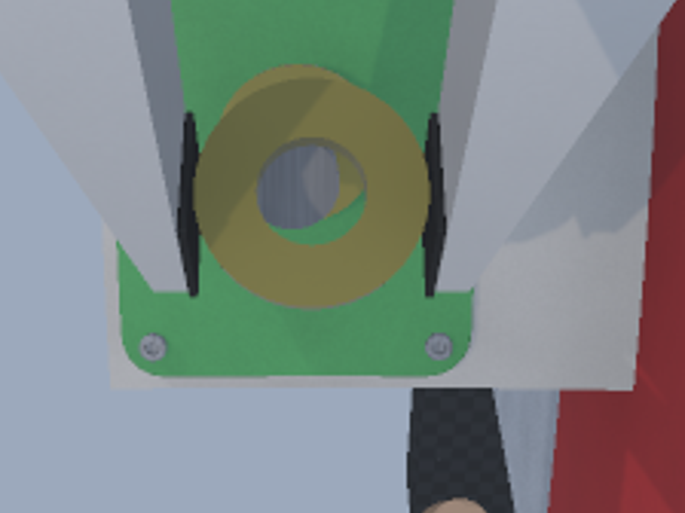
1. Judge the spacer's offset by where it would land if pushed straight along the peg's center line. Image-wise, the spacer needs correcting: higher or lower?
Higher
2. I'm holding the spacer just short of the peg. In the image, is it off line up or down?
down
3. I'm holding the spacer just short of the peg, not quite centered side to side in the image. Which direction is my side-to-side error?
Rightward.
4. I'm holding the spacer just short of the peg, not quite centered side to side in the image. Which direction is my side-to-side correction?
Leftward.
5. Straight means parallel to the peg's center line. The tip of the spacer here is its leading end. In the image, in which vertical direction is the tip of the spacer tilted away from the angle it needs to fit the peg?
Down
